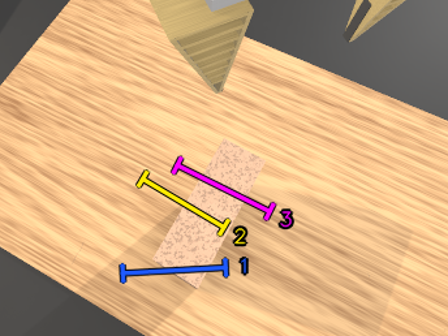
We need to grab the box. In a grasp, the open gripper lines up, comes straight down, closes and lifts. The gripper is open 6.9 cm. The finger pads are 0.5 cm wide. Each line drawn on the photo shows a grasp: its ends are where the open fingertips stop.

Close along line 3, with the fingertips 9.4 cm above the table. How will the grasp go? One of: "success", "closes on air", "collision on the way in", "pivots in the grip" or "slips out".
success
